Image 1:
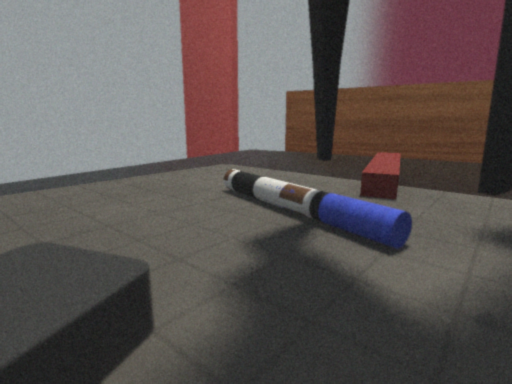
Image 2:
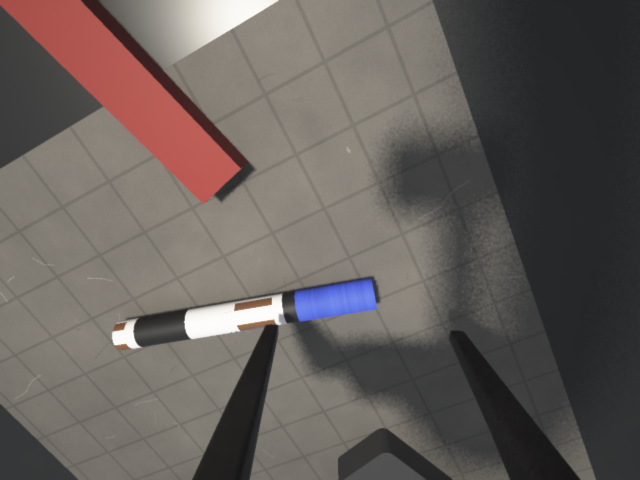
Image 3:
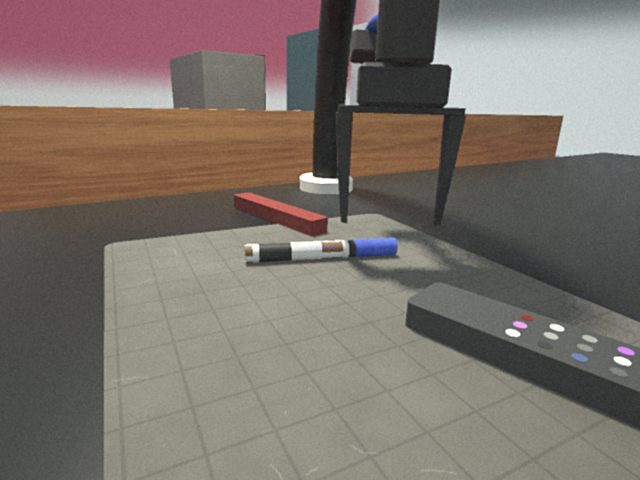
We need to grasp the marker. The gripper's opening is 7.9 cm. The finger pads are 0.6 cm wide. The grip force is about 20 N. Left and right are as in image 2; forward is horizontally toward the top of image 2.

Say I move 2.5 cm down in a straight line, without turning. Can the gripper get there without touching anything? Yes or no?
No
